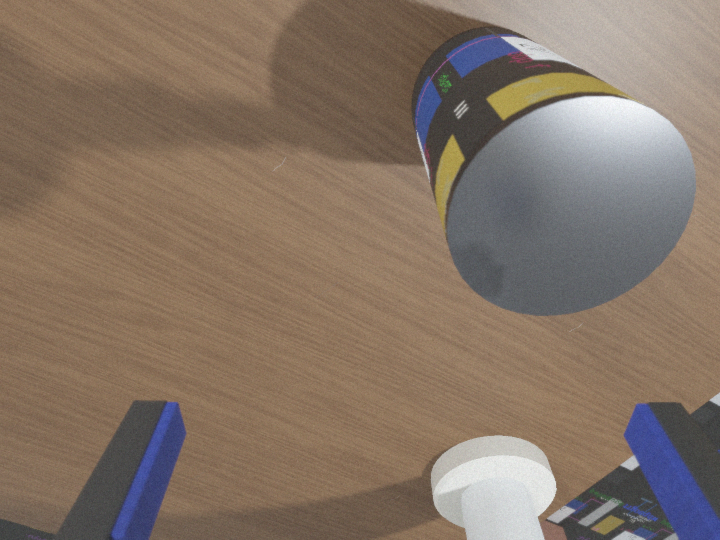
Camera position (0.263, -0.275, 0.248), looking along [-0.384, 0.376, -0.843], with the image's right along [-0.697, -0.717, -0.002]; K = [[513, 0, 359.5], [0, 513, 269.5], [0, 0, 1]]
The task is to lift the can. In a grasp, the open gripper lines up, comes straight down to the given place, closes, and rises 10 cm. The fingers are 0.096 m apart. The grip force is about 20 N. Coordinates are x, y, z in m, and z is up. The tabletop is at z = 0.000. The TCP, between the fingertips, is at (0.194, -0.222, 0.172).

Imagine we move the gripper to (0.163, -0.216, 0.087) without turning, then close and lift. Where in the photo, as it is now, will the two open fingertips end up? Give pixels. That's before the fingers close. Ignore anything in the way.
(305, 291) and (557, 292)

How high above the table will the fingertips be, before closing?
0.087 m

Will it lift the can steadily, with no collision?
No.
